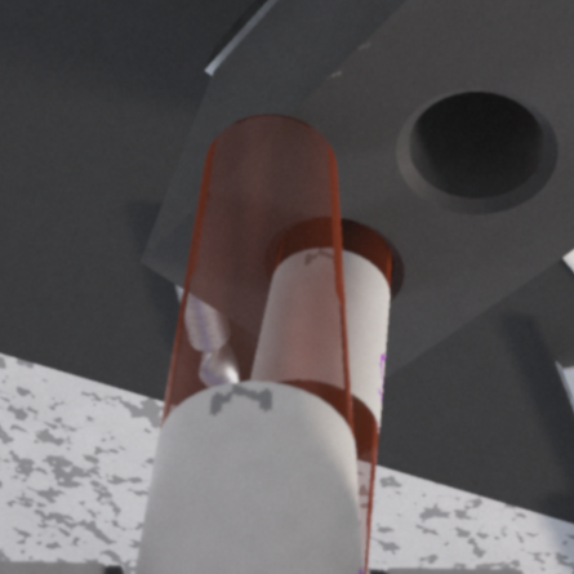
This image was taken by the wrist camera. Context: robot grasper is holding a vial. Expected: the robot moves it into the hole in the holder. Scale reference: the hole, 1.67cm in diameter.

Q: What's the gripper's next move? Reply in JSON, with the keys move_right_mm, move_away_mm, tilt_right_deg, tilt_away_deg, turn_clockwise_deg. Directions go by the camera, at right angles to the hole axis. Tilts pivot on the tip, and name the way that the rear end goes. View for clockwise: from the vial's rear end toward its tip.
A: {"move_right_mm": 24.6, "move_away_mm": -0.1, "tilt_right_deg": -7, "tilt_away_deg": 6, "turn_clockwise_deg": 0}
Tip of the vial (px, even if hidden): [270, 167]
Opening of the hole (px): [475, 154]
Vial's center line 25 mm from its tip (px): [263, 304]
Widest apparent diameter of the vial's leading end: 119 px
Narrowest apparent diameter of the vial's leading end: 100 px
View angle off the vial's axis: 32°
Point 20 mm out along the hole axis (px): [479, 266]
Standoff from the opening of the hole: 0.0072 m
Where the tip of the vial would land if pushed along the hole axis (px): [279, 132]
